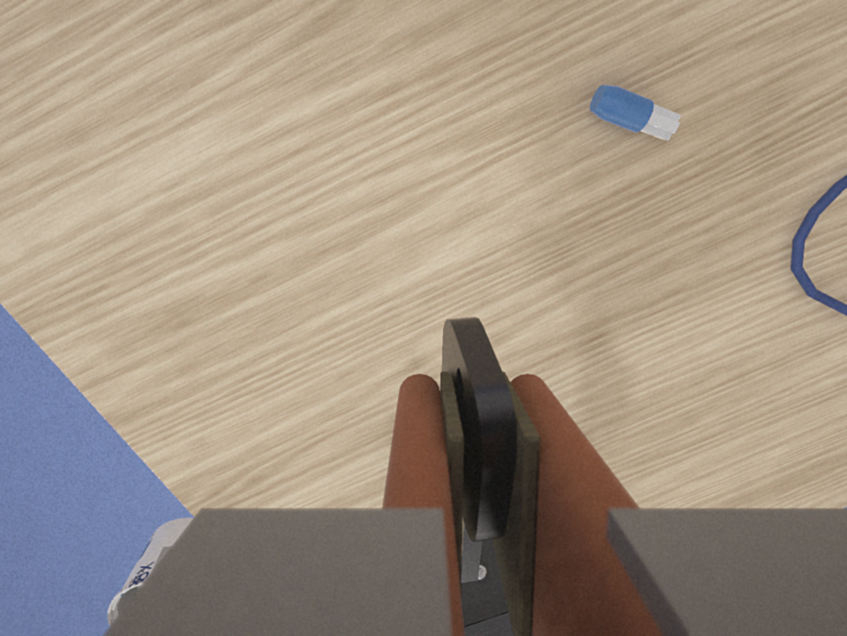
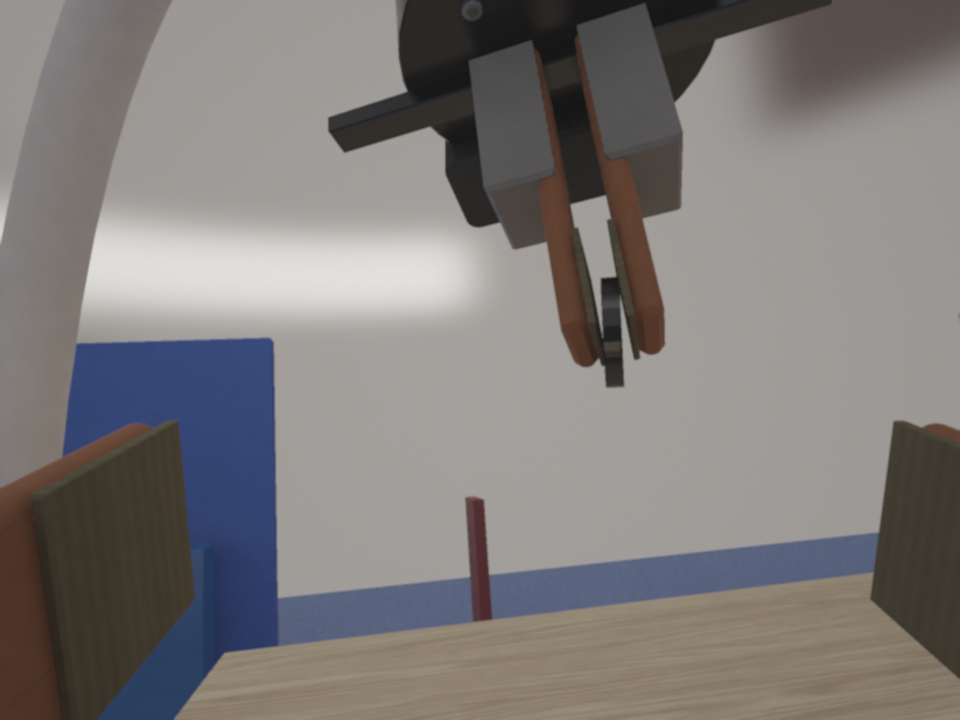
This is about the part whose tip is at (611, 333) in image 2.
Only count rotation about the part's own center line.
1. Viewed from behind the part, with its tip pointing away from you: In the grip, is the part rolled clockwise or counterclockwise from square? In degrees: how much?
8 deg counterclockwise
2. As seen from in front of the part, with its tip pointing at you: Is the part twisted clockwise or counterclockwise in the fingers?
Clockwise
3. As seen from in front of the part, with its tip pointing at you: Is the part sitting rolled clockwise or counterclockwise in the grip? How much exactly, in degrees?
8 deg clockwise
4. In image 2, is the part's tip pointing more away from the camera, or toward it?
Toward
